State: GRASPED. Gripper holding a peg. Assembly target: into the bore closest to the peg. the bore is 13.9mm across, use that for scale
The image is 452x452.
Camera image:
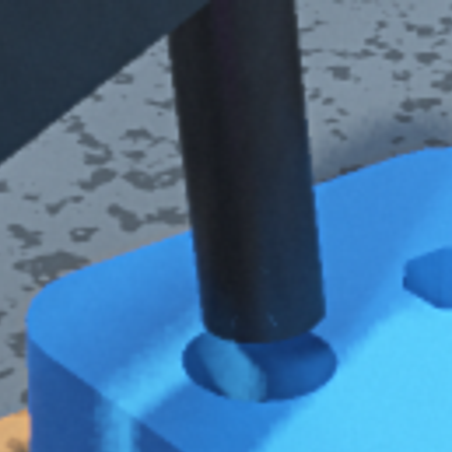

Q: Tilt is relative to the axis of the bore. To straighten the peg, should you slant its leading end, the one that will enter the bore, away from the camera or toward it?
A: away

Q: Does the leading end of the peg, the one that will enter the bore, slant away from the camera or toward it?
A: toward

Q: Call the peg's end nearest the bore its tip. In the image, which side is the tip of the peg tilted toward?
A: Right

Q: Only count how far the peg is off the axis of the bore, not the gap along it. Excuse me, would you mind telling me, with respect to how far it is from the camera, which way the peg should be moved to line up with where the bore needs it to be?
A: Nearer the camera

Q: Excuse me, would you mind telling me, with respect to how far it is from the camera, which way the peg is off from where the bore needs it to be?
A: Too far from the camera
